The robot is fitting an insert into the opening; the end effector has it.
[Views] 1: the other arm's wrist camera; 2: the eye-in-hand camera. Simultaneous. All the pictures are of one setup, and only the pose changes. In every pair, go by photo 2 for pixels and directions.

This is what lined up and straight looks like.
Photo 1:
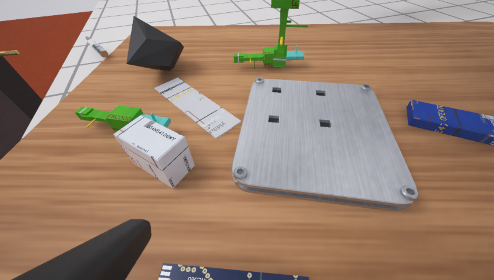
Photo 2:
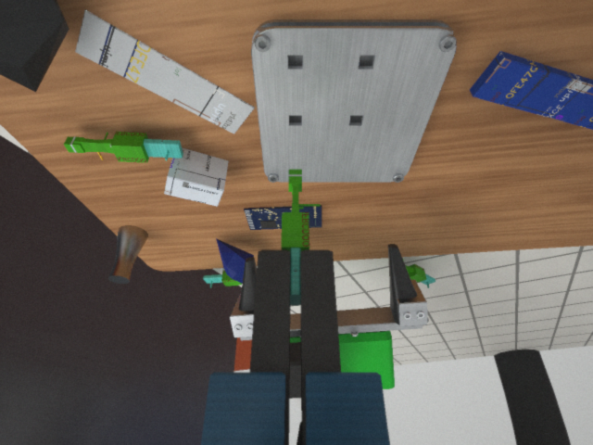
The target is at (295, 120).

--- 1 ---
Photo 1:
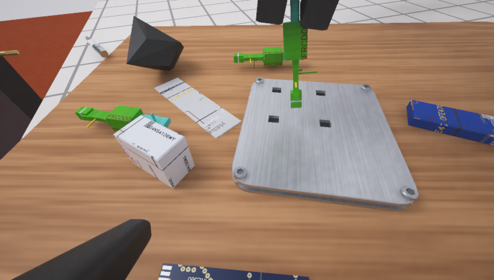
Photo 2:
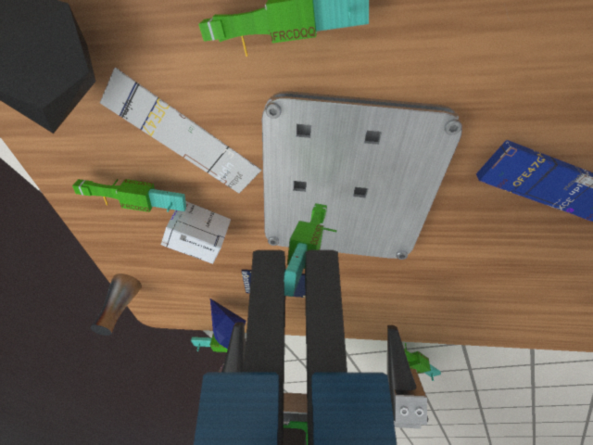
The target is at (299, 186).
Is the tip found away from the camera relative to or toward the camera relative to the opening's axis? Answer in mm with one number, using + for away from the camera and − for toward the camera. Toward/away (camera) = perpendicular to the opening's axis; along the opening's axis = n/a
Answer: 2
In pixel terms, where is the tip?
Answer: (320, 209)
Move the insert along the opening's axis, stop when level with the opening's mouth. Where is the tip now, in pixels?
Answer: (322, 192)

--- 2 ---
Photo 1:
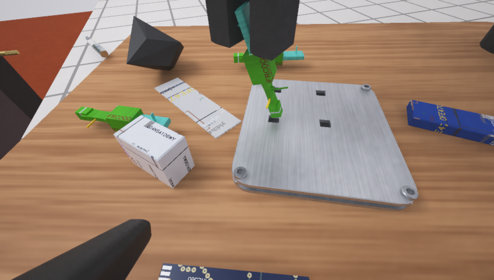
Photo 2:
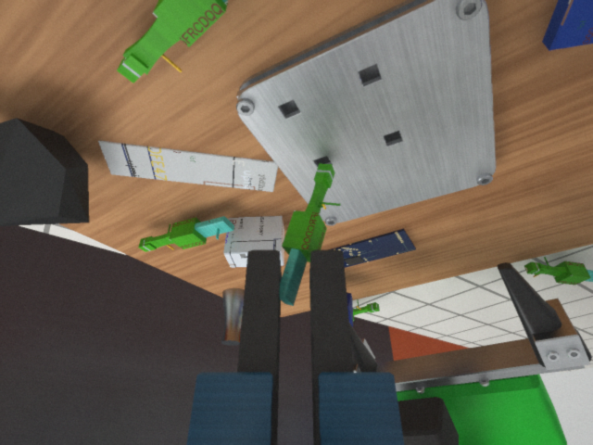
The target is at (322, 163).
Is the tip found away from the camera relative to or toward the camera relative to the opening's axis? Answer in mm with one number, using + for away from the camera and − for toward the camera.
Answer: -1
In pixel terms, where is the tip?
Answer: (327, 168)
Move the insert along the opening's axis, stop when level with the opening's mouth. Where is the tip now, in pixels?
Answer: (326, 161)
